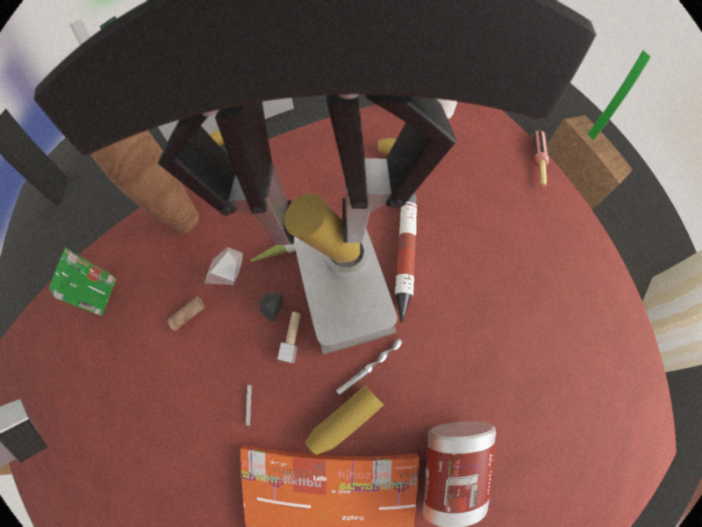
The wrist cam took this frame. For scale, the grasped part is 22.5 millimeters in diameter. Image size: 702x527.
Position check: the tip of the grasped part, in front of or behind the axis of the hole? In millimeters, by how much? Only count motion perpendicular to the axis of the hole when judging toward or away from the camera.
In front, 2.0 mm
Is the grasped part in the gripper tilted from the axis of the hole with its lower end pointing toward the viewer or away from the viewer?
Away
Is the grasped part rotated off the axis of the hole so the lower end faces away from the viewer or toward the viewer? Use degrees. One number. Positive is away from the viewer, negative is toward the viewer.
+9
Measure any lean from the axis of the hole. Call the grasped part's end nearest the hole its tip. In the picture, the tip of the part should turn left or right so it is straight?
left
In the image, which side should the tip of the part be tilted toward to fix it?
Left
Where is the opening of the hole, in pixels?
(346, 251)
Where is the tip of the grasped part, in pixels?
(349, 251)
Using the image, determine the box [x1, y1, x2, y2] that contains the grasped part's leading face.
[340, 241, 359, 261]
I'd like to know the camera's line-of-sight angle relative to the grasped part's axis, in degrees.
24°
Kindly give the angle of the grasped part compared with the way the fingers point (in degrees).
20°
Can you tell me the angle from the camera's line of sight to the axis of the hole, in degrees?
25°
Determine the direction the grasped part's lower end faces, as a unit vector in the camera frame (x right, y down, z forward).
[0.31, 0.21, 0.93]
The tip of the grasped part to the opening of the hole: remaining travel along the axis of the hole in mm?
3.9 mm
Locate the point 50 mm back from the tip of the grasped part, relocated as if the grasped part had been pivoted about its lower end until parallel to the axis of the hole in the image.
(349, 212)
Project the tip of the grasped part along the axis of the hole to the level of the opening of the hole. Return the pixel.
(349, 253)
